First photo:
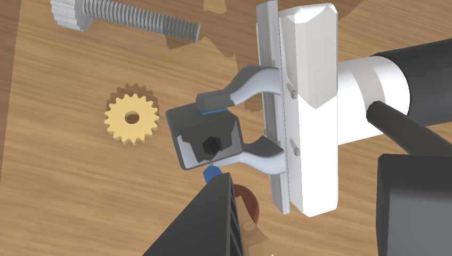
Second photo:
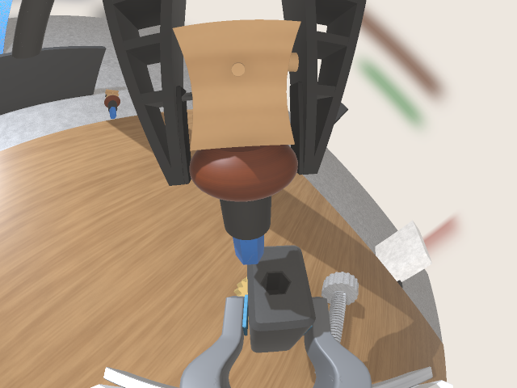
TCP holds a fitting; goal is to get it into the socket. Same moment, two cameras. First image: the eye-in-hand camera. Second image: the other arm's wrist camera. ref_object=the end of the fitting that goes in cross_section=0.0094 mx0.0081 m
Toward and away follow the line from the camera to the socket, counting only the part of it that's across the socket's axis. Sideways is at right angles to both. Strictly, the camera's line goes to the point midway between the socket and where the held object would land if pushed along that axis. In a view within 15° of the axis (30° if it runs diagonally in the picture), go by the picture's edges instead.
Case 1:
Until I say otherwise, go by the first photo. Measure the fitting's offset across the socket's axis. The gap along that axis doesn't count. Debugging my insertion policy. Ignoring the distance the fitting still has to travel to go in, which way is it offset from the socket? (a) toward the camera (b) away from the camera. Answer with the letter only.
b
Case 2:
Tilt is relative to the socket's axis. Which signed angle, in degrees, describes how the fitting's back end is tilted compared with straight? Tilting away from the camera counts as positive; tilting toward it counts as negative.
+2.0°
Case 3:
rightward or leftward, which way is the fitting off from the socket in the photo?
leftward
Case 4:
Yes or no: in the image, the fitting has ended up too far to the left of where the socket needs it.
Yes
